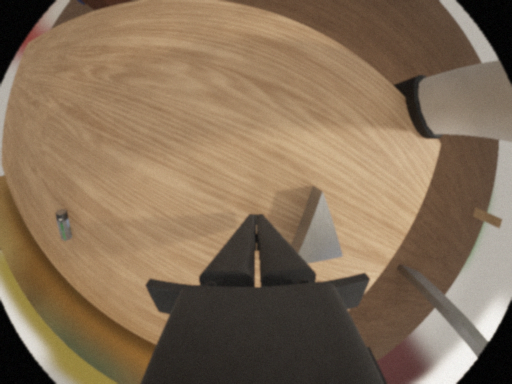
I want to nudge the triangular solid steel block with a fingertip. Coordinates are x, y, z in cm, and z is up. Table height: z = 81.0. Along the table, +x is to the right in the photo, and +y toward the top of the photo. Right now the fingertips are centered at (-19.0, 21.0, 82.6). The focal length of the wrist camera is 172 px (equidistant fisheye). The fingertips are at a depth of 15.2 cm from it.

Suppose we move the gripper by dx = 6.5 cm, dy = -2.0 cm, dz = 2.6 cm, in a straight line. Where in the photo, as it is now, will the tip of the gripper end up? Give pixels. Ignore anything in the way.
(332, 252)

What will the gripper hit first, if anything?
Nothing
